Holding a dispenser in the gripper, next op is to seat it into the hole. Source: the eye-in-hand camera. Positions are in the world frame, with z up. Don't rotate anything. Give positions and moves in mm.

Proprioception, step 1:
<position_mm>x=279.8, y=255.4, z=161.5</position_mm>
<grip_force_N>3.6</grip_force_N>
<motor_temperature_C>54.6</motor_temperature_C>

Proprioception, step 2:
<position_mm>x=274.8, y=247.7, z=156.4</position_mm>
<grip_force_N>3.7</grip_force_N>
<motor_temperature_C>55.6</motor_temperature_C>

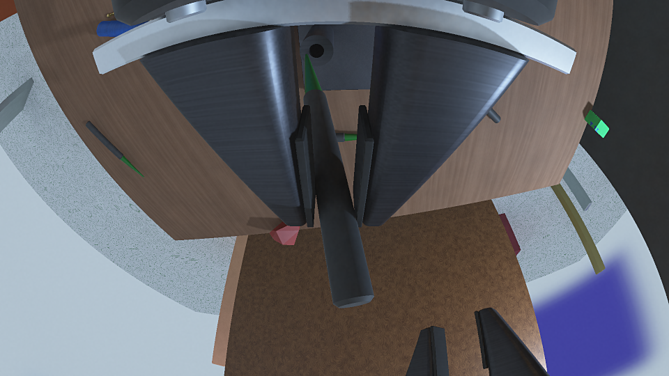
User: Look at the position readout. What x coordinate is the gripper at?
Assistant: 274.8
